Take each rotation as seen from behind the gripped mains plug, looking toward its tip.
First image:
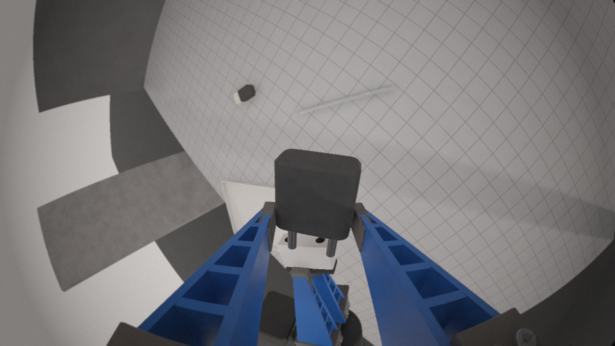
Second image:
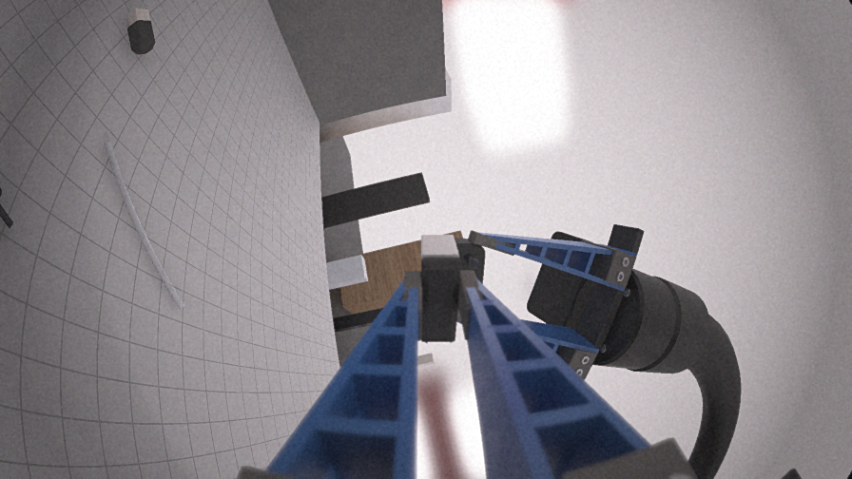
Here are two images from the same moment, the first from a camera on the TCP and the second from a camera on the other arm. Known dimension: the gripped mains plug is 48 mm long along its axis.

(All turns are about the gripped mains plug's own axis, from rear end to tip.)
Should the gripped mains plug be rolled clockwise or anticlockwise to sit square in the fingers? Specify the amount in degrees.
anticlockwise, 15 degrees
